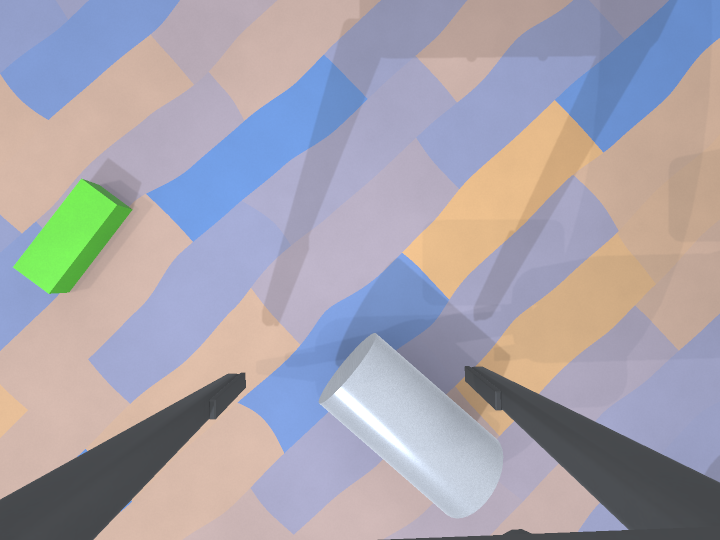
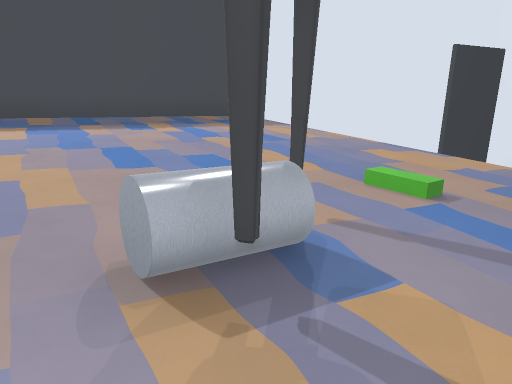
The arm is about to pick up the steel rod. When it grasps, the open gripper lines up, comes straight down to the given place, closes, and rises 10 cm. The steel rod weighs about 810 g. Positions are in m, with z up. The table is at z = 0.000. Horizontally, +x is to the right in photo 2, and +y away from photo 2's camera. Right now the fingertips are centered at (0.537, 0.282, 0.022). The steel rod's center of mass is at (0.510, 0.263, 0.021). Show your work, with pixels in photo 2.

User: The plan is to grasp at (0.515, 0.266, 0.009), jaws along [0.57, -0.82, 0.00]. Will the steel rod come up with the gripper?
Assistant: Open fingertips: (183, 206) and (303, 279)
Their height above the table: 0.009 m
Way in: clear.
The fingers overlap it by 0.032 m from their tips.
Width at the pads: 0.041 m
Once gripped, the pads press on it head-on.
Weight: about 810 g
Center of mass: (219, 213), 0.006 m horizontally from the middle of where it's gripped
The pads can hold that.
Answer: Yes
